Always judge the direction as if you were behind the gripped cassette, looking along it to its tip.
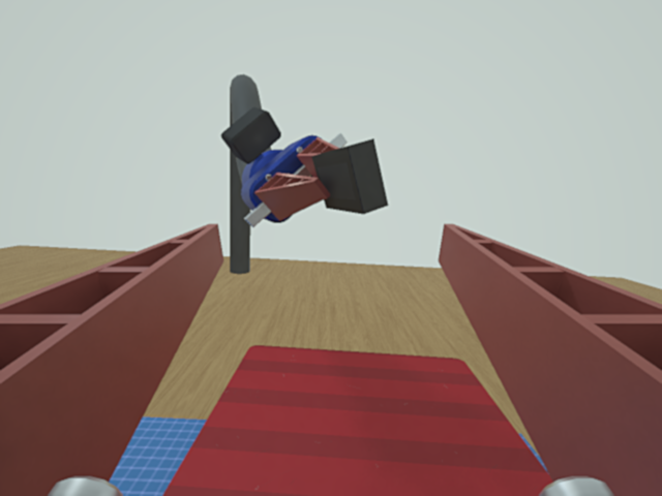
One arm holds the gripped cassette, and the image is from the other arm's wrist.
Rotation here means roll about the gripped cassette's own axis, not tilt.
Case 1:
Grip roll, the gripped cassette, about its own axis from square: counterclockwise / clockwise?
Counterclockwise
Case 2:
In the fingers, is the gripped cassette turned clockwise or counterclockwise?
Counterclockwise
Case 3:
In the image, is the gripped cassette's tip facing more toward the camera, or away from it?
Toward
